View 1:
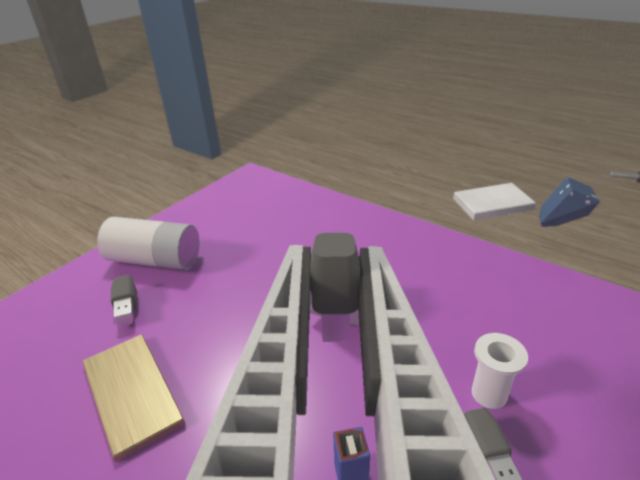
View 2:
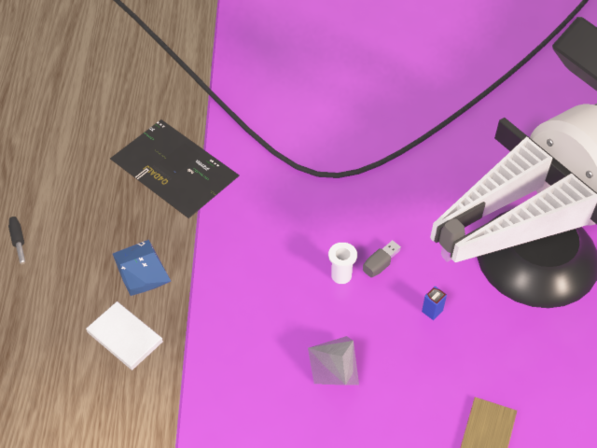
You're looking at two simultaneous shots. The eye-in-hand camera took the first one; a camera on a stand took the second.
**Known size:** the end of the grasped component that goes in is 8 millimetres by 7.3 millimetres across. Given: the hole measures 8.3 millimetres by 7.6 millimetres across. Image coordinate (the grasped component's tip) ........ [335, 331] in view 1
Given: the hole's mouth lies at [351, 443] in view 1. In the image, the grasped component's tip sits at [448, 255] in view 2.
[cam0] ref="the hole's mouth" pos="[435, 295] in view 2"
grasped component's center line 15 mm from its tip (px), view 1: [335, 290]
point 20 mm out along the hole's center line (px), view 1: [351, 407]
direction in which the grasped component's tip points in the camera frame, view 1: [0.03, 0.80, 0.59]
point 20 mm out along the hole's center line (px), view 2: [439, 278]
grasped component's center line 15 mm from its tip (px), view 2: [451, 241]
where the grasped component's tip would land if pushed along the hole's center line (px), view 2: [438, 300]
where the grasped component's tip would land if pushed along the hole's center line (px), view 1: [338, 438]

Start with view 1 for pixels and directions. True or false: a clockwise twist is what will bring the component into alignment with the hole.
False

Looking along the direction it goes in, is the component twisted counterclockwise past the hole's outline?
No.

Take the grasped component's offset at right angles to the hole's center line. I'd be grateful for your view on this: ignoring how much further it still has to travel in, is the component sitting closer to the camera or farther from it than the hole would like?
farther

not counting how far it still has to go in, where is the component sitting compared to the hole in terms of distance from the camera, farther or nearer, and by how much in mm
farther, 1.5 mm

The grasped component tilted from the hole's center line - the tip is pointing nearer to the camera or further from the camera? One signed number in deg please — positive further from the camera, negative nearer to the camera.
1

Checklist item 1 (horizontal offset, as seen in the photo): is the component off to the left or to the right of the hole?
Left

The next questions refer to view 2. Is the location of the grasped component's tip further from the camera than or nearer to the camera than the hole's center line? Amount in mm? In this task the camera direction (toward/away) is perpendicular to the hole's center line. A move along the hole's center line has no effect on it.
4.0 mm nearer

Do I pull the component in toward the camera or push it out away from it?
Push it out away from the camera, 4.0 mm.

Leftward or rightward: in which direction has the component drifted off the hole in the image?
Rightward
